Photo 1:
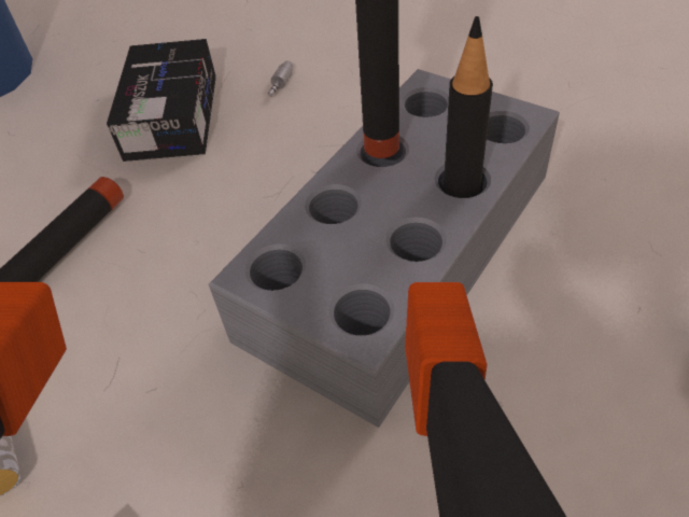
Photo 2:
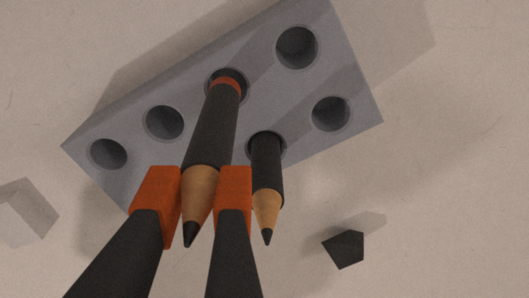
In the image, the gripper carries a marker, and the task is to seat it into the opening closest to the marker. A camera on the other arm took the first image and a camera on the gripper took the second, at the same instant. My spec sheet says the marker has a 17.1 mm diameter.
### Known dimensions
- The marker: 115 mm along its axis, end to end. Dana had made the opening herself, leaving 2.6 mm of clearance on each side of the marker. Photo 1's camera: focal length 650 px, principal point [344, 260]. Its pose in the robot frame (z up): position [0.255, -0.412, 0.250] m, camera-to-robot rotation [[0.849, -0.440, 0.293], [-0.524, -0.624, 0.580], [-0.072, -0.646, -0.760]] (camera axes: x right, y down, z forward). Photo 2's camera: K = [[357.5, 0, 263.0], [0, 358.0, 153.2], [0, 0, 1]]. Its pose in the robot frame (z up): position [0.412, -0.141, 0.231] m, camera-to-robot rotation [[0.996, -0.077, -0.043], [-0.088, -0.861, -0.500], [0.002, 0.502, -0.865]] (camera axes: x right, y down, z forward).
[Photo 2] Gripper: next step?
It's lined up and straight, so guide it straight in.
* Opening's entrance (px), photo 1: [382, 149]
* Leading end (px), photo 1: [381, 147]
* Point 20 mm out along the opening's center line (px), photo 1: [381, 115]
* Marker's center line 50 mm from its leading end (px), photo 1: [378, 55]
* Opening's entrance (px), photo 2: [227, 88]
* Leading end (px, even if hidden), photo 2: [225, 91]
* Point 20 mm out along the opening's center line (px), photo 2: [223, 102]
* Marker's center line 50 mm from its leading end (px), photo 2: [214, 133]
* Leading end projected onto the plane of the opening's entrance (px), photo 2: [225, 90]
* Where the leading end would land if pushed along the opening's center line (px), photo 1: [381, 150]
